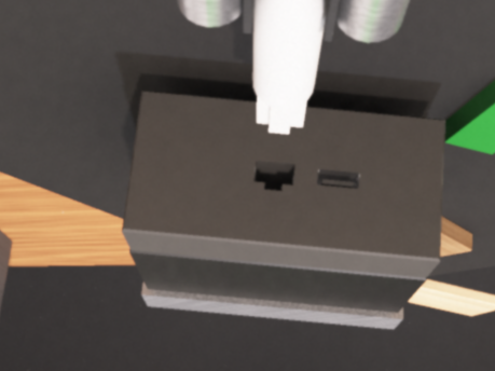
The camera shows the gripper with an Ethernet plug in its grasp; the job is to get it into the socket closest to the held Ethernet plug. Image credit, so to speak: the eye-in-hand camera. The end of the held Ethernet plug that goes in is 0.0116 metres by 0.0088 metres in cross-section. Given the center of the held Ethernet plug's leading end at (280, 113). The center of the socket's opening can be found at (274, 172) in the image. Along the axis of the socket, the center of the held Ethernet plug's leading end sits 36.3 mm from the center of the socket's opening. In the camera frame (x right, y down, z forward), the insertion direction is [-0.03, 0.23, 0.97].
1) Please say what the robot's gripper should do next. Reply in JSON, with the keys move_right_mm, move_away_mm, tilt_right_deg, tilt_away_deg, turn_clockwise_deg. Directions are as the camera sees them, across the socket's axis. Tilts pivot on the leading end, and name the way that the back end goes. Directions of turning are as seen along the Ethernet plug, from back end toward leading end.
{"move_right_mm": -0.1, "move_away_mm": 0.0, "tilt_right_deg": 0, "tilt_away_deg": 0, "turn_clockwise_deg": 0}

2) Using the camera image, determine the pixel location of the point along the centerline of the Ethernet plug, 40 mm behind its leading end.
(289, 15)

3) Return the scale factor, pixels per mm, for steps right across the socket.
3.3

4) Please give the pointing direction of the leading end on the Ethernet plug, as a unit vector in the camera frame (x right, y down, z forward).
[-0.03, 0.23, 0.97]

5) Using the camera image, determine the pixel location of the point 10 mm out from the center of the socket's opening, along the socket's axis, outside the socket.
(275, 158)

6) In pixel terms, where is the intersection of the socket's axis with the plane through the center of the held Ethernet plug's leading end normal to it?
(280, 113)

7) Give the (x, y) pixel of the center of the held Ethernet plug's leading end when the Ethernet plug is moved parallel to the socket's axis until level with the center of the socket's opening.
(275, 172)
